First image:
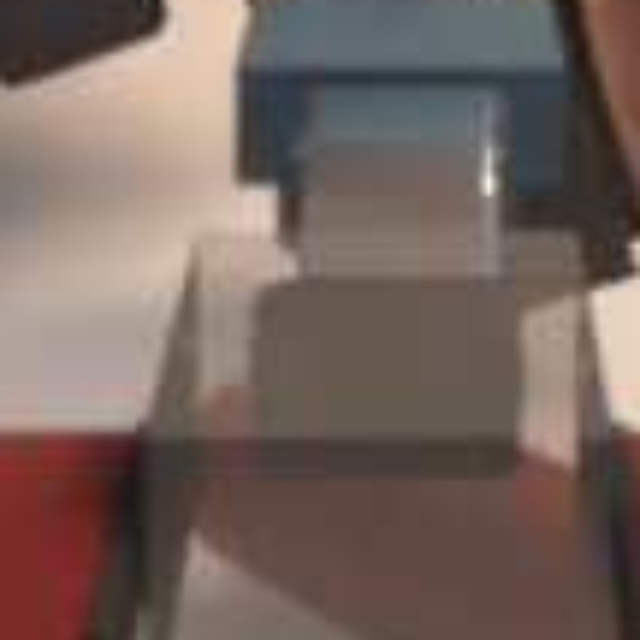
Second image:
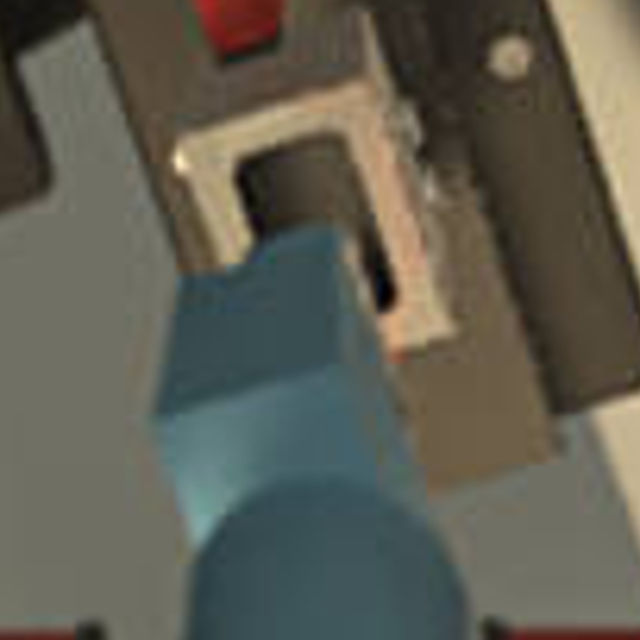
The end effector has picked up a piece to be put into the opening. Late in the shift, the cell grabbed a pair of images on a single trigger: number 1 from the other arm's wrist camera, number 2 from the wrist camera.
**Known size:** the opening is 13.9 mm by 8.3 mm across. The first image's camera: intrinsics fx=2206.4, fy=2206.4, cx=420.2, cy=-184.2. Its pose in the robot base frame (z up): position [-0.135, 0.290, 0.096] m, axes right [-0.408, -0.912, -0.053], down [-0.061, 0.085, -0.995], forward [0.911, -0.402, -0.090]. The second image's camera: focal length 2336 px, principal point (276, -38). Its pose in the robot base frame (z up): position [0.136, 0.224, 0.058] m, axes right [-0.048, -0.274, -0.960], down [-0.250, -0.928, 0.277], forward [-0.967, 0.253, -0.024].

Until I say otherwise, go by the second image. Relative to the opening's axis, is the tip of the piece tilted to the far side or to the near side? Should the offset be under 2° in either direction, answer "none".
none

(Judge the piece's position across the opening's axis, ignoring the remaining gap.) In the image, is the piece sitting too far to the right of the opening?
Yes

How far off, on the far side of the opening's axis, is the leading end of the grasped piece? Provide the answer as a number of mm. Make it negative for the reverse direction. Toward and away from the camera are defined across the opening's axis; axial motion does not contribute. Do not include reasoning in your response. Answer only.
0
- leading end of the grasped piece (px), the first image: (395, 240)
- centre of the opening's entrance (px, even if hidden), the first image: (387, 357)
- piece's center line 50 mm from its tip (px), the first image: (402, 19)
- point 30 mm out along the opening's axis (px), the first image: (394, 164)
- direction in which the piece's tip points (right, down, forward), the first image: [0.00, 0.18, -0.98]
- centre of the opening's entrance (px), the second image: (315, 235)
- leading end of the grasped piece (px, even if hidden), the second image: (326, 322)
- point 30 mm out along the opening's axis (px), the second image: (312, 388)
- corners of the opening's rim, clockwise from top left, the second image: (228, 162), (340, 126), (402, 306), (291, 342)
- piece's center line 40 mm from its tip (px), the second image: (328, 610)
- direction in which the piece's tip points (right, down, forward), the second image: [0.02, -0.18, 0.98]
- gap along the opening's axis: 18 mm
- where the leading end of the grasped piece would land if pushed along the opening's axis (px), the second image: (327, 234)
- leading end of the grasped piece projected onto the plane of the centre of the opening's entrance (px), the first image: (392, 370)

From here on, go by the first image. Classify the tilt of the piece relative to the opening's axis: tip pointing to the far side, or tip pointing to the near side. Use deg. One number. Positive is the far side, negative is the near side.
0

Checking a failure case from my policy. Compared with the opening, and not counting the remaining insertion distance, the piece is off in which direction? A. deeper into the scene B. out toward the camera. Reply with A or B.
A

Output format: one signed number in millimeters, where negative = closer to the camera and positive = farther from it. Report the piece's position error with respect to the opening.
1
